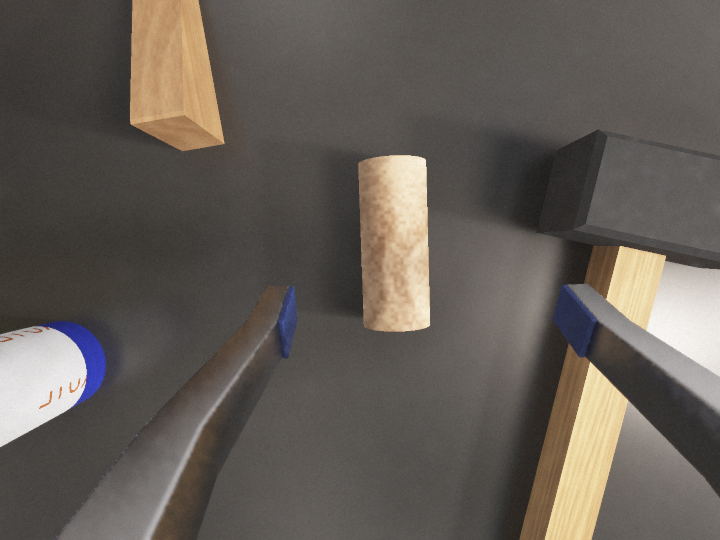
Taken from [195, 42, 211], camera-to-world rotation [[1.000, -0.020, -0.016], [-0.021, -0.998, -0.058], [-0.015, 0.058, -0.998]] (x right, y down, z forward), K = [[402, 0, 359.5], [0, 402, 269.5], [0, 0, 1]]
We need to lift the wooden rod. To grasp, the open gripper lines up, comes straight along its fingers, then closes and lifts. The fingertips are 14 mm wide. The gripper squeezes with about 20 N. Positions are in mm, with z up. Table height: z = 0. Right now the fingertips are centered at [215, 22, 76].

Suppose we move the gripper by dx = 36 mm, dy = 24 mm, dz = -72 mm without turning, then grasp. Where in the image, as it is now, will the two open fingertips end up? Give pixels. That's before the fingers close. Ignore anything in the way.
[389, 236] and [562, 234]

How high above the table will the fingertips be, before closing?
4 mm

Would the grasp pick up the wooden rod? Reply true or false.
false
